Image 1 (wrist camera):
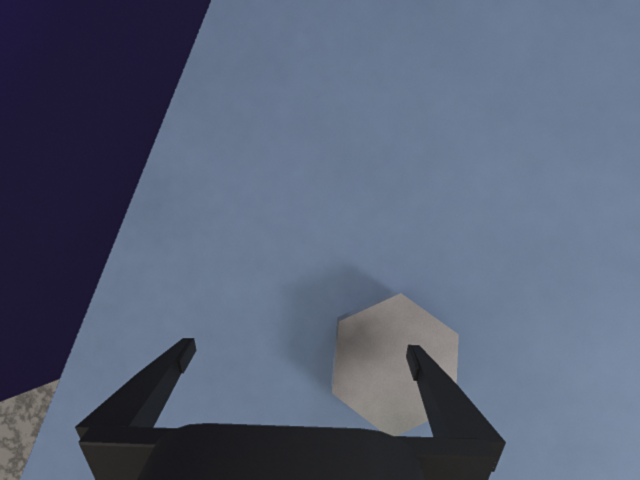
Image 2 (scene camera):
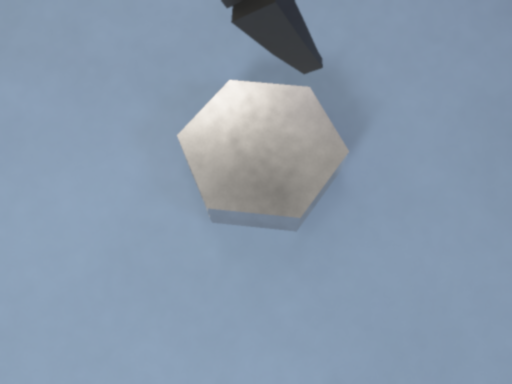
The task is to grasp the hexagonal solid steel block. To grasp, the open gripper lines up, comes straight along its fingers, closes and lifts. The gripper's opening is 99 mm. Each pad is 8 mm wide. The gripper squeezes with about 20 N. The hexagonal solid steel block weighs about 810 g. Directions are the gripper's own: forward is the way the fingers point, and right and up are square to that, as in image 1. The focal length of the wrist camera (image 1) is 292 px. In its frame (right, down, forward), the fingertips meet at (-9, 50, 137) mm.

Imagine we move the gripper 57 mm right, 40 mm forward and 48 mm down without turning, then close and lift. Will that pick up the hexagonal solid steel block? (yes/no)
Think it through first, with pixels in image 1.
Open fingertips: (317, 360) and (468, 364)
Their height above the table: 13 mm
Way in: clear.
The fingers overlap it by 11 mm from their tips.
Width at the pads: 77 mm
Once gripped, the pads press on it about 5° from head-on.
Weight: about 810 g
Center of mass: (392, 359)
The pads can hold that.
Answer: yes
